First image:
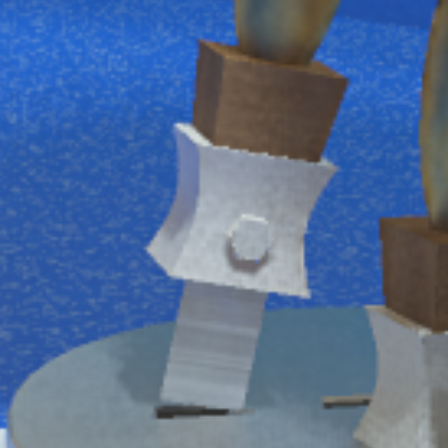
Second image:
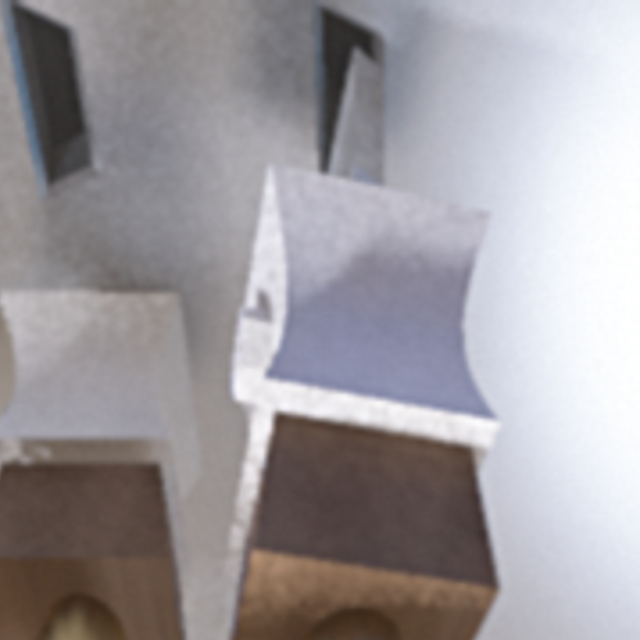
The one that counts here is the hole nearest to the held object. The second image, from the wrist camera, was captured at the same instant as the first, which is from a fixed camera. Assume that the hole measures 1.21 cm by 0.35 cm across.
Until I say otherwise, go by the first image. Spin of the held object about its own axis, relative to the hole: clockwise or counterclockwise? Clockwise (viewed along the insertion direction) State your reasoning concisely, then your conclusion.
Across its tip, its midline runs from (160, 397) to (236, 408)
Matched to the hole, that would run from (163, 400) to (233, 406)
So it's rolled about 12° clockwise
Final answer: Clockwise

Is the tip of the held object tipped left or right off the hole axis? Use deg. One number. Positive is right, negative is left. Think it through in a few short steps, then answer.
Tip at (198, 403)
30 mm back along its center line: (252, 156)
If it were straight, that would be at (219, 153)
The difference has a component of 33.2 px right
At about 8.65 px/mm, that's 33.2 / 8.65 = 3.8 mm
Its tail end leans asin(3.8 / 30) = 7° that way, so its tip points left
Final answer: -7

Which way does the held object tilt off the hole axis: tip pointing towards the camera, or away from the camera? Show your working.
If it were straight, the held object would be seen about 74° from end-on
It's seen about 76° from end-on
Its tail end leans 76 - 74 = 2° away from the camera, so its tip points towards the camera
Final answer: Towards

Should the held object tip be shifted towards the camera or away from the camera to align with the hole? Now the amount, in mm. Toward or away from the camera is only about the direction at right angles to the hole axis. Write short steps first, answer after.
The first image: tip at (198, 403), hole at (197, 410)
The second image: tip at (355, 119), hole at (349, 108)
Let g be the gap along the axis, d the offset away from the first image's camera, and s the offset to the right in the first image
s ≈ 0.1 mm
In the first image it looks 0.8 mm out along the axis: 0.96 g + 0.28 d = 0.8
In the second image it looks 0.4 mm across the axis (right is positive): 0.89 d - 0.46 s = 0.4
Solving: g = 0.7 mm, d = 0.5 mm
Final answer: Towards, 0.5 mm
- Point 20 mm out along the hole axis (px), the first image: (211, 244)
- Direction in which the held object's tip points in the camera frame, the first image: [-0.21, 0.97, 0.10]
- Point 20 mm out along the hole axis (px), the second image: (355, 306)
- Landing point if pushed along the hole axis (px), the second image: (355, 112)
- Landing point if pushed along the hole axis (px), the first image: (198, 409)
